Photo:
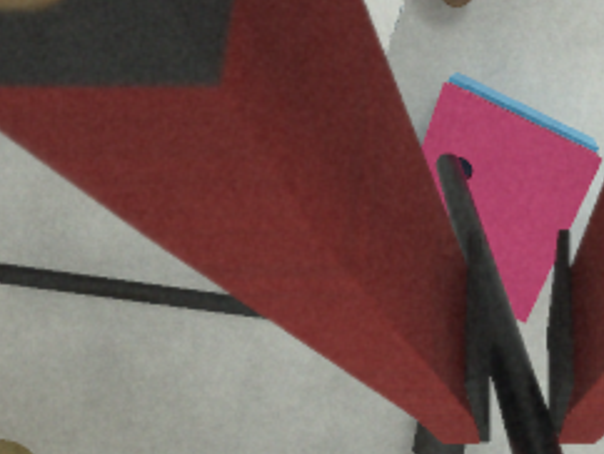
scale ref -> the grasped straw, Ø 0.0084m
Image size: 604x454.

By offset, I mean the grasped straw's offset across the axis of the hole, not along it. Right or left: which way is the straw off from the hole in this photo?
It's off to the left.
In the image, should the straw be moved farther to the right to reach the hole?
Yes
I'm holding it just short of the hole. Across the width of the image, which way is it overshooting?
To the left.
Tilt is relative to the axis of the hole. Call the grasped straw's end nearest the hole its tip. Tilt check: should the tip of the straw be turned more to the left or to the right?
right
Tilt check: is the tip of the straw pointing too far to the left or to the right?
left
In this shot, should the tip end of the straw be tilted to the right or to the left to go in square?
It should be tilted to the right.
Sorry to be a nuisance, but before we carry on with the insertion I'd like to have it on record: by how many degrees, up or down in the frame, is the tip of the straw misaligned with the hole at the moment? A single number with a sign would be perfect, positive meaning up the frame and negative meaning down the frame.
+12°
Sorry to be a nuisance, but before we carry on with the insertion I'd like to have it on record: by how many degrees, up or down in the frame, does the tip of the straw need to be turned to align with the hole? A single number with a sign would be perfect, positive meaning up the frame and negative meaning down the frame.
-12°
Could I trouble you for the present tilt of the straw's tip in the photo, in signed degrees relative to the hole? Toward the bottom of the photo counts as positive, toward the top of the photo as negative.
-12°
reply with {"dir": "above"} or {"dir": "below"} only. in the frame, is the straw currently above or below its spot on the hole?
{"dir": "above"}
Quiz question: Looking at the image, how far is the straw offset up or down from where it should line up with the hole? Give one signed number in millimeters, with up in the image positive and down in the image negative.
+4.3 mm
